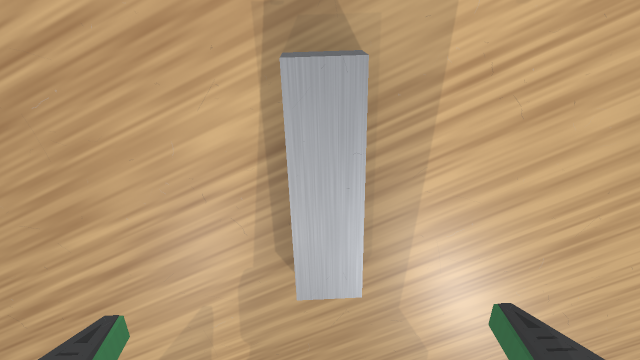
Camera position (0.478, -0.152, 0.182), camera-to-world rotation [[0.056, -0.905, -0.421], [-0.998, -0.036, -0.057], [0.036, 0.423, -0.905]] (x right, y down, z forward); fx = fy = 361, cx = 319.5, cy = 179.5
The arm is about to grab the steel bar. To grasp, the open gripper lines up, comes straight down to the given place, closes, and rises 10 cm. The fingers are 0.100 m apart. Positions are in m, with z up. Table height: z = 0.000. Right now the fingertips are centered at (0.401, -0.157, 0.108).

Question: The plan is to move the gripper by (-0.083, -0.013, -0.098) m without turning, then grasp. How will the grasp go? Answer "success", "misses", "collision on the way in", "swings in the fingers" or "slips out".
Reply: misses

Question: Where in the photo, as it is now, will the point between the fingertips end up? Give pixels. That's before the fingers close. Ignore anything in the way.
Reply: (323, 296)

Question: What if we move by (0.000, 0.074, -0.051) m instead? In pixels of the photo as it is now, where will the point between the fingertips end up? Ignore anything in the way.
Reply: (121, 216)

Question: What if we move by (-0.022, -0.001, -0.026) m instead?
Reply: (309, 308)
